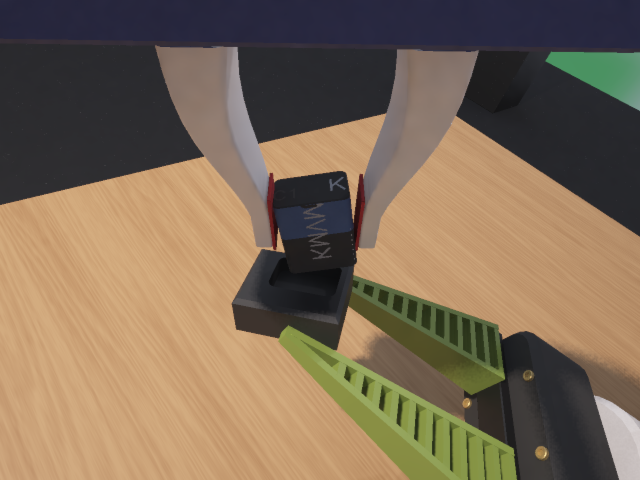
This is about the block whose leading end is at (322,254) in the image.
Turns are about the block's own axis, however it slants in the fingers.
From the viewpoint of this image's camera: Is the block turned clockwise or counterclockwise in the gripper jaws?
Counterclockwise
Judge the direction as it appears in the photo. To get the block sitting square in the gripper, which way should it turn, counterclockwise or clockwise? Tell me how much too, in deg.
Clockwise, 3 deg
